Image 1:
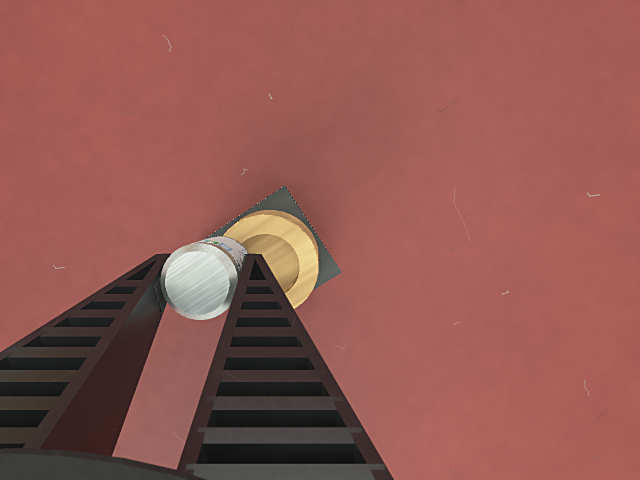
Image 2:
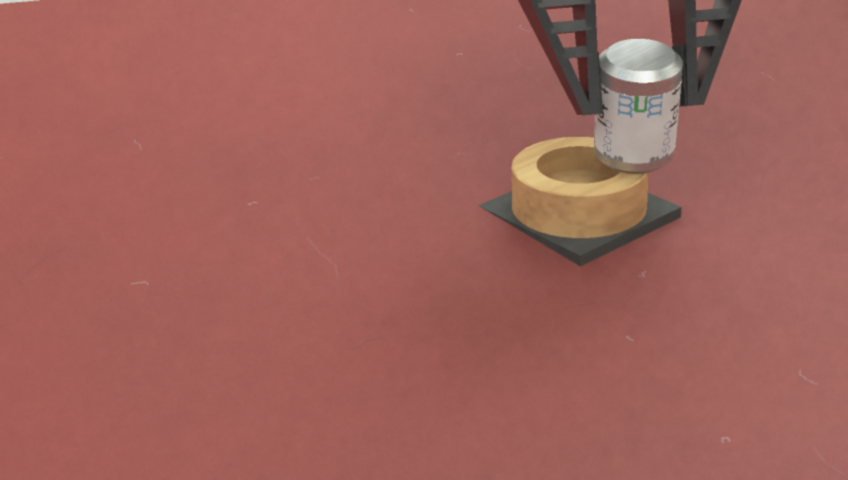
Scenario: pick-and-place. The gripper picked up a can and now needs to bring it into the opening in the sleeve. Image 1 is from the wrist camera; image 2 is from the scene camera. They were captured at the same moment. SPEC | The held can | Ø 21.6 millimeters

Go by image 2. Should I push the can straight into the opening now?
Not yet. Tilt the can's tail end 7 degrees away from the camera, pivoting on its leading end. Shift the can 14 mm left and 3 mm toward the camera. Then push it straight in.
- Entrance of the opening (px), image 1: [266, 266]
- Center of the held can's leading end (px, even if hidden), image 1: [223, 266]
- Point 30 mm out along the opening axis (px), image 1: [251, 295]
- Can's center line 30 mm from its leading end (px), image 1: [198, 282]
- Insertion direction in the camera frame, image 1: [0.01, -0.21, 0.98]
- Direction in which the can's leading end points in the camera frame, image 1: [0.00, -0.08, 1.00]
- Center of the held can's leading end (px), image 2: [633, 156]
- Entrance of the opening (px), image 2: [579, 164]
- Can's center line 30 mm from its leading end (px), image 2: [640, 57]
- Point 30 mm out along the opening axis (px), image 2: [581, 59]
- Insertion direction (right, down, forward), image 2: [0.04, 0.88, 0.48]
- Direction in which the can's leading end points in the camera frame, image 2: [0.03, 0.81, 0.58]
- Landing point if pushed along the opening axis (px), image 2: [633, 160]
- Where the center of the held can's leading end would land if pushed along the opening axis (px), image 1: [224, 265]
